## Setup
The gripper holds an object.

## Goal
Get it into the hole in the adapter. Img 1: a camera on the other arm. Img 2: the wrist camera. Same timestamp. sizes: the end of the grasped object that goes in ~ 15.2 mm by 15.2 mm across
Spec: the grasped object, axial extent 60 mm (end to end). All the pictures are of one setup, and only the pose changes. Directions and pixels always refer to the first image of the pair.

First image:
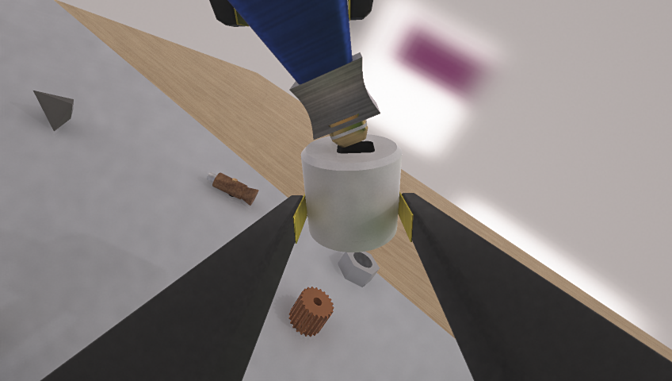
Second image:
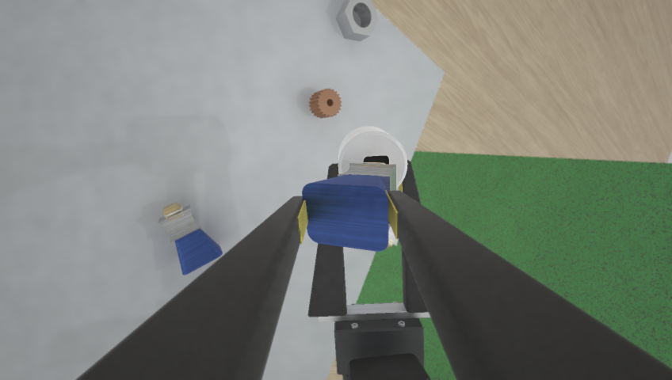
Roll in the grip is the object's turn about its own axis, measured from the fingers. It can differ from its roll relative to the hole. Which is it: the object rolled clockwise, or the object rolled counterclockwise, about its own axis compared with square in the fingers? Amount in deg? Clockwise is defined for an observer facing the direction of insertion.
1 degree counterclockwise
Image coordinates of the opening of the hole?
[355, 146]
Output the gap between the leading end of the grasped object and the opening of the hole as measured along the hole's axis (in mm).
3.9

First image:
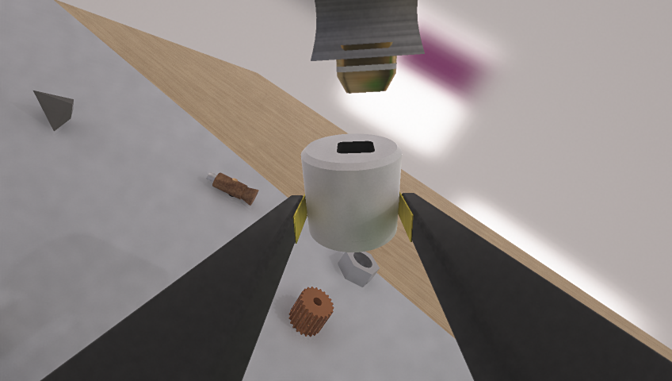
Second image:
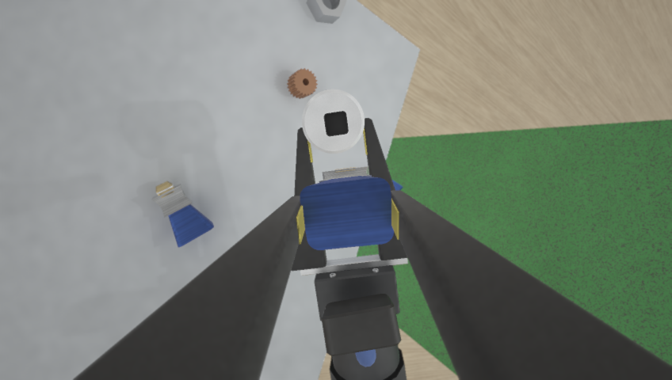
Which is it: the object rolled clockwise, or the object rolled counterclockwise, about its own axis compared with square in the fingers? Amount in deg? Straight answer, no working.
4 degrees counterclockwise
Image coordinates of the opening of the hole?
[355, 146]
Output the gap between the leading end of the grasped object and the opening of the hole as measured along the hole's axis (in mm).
27.2

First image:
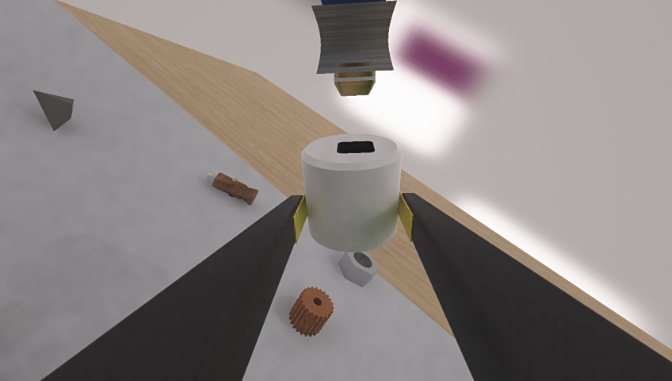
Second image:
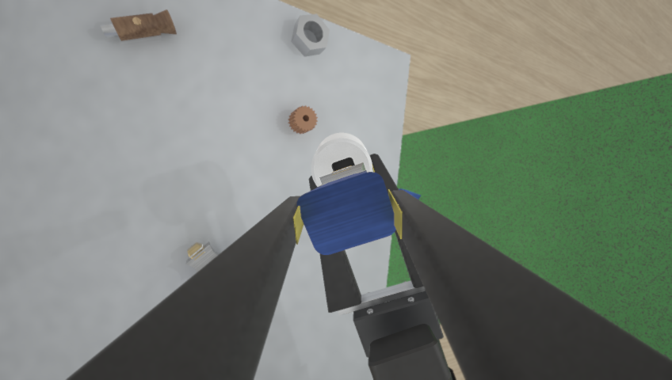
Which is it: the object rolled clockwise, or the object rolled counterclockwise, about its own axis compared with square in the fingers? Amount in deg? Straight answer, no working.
16 degrees counterclockwise
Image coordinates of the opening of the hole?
[355, 146]
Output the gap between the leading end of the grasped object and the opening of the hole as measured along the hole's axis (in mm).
21.7

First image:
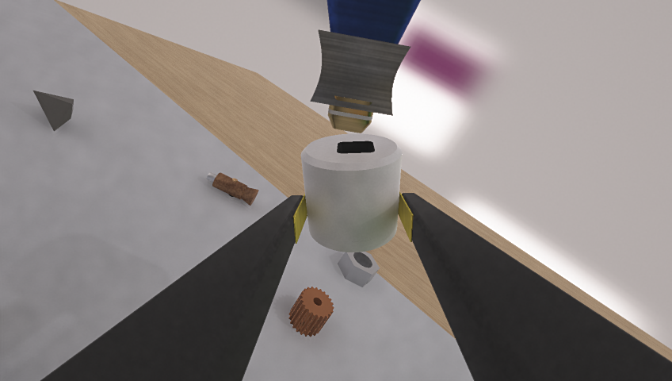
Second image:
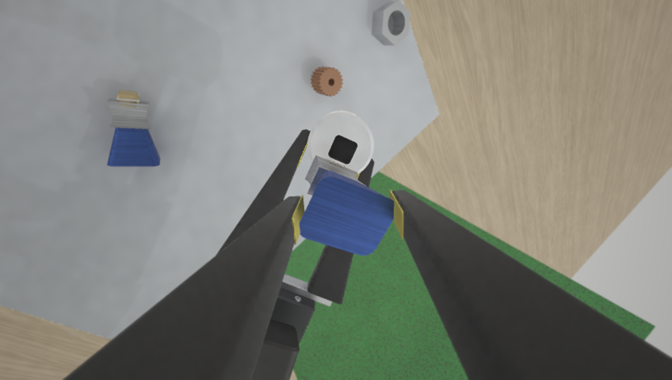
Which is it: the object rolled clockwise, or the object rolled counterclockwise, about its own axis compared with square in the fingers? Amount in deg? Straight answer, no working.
29 degrees clockwise
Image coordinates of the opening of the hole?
[355, 146]
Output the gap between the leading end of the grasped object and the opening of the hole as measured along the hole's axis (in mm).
12.2

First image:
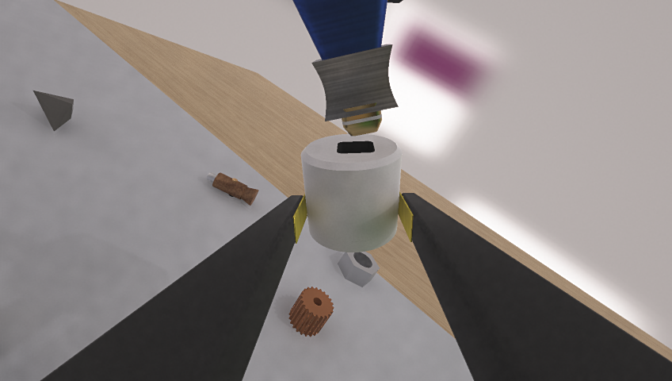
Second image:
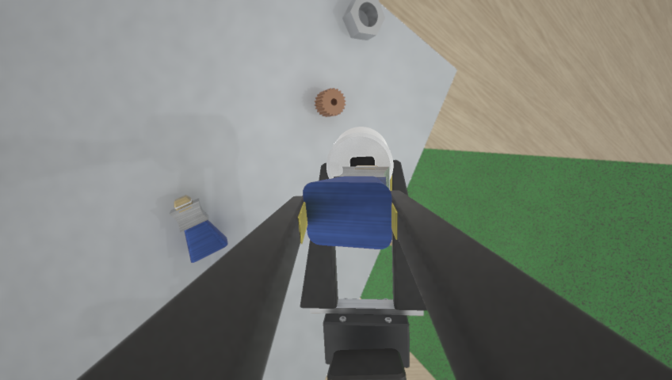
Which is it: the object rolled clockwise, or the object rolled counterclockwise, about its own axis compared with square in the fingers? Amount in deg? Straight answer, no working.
0 degrees
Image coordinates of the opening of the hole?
[355, 146]
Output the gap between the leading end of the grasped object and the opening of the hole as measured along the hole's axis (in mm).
7.8
